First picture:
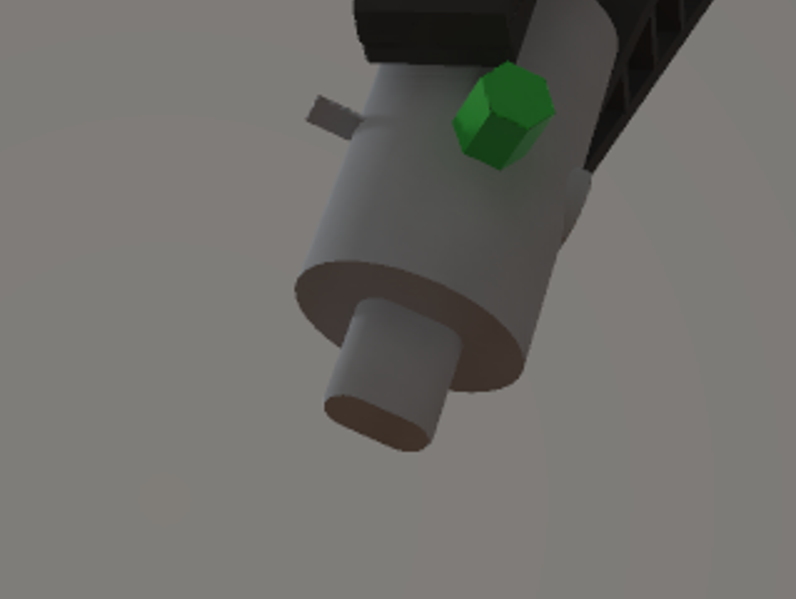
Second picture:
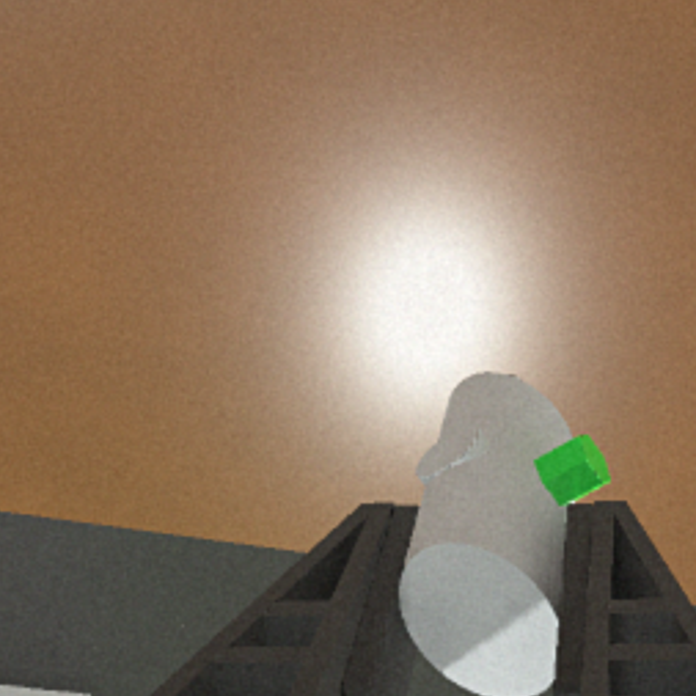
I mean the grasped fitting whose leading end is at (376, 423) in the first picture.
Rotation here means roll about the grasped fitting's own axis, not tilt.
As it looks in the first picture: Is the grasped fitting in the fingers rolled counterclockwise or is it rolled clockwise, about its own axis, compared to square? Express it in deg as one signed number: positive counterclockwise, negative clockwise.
-31
